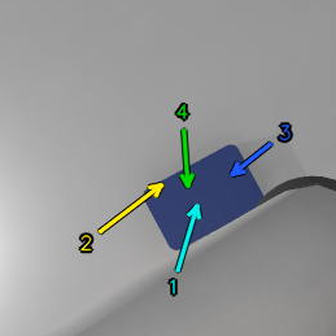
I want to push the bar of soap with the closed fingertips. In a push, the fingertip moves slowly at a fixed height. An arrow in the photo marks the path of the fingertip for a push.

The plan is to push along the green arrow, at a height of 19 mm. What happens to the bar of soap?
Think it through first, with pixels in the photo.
The push goes from (183, 130) to (187, 185).
In the photo, it goes mostly down.
The center of mass is at (204, 197).
The push's line passes left of the center of mass.
Pushing down, left of the center of mass, turns it counterclockwise.
Answer: It slides, and turns counterclockwise by about 15° (seen from above).
